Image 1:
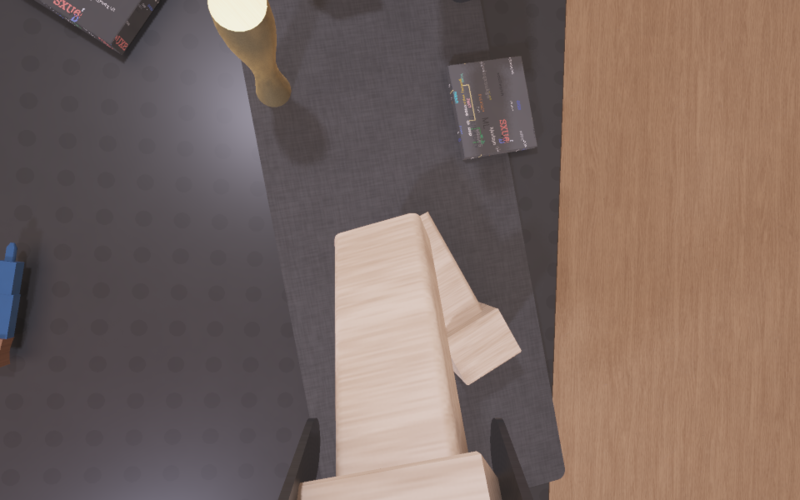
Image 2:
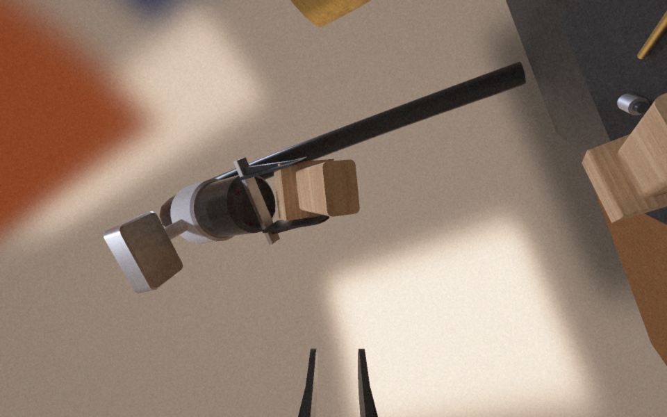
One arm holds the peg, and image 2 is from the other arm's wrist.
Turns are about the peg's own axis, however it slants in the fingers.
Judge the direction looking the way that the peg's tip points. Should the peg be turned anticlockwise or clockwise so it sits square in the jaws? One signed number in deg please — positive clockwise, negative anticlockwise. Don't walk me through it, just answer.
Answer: 17

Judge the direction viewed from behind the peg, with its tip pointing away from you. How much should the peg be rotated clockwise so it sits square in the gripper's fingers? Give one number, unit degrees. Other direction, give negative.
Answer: 17

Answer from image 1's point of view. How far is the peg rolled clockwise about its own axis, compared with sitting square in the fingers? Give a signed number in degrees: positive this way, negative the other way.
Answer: -17
